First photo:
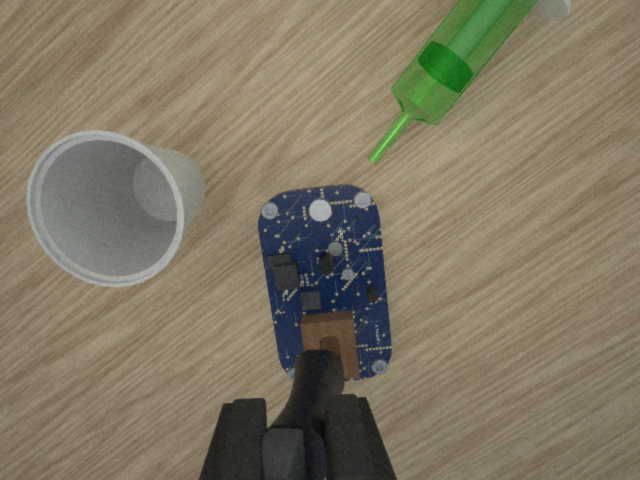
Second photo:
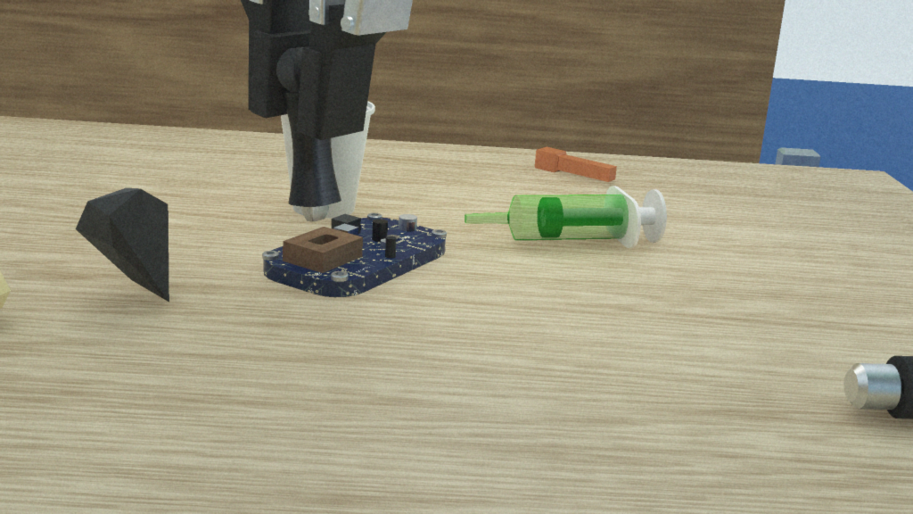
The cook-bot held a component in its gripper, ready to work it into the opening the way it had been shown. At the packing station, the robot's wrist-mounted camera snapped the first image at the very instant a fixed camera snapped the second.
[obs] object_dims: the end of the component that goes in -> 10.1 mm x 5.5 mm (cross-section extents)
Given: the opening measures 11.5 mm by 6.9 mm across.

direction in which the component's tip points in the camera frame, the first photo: [0.16, -0.23, 0.96]

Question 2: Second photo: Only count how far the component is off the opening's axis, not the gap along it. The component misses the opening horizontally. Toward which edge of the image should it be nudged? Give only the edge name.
right

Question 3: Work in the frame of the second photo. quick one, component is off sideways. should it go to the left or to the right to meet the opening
to the right
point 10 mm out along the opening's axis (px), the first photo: [329, 365]

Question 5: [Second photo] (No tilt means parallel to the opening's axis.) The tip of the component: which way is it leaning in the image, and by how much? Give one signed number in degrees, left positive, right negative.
-4°

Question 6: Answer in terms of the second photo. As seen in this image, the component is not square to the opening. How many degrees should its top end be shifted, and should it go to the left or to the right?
4 degrees, to the right
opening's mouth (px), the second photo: [323, 239]

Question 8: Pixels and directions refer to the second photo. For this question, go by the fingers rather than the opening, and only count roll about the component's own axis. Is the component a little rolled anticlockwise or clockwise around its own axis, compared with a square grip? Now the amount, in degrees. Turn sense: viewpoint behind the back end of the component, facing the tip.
anticlockwise, 4°
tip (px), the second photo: [315, 219]
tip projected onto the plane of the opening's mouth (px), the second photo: [315, 238]
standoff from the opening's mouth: 0.7 cm

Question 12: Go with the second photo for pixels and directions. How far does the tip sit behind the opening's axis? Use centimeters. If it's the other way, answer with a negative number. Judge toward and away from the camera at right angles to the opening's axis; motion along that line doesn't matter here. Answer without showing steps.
0.1
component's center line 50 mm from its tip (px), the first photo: [291, 463]
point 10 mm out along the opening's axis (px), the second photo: [323, 213]
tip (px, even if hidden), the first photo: [322, 365]
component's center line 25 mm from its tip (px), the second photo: [312, 153]

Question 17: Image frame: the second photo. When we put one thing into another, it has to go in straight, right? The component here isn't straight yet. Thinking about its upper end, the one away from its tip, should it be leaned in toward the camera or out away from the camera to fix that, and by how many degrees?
In toward the camera, 6 degrees.

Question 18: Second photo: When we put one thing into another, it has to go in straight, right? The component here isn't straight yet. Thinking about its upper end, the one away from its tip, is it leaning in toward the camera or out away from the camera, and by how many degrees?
Out away from the camera, 6 degrees.
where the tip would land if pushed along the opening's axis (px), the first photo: [323, 354]
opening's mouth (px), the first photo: [330, 351]

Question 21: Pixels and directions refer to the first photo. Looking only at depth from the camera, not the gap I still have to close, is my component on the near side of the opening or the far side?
It's on the far side.

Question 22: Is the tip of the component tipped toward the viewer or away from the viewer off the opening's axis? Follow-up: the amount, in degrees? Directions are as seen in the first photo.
away, 1°
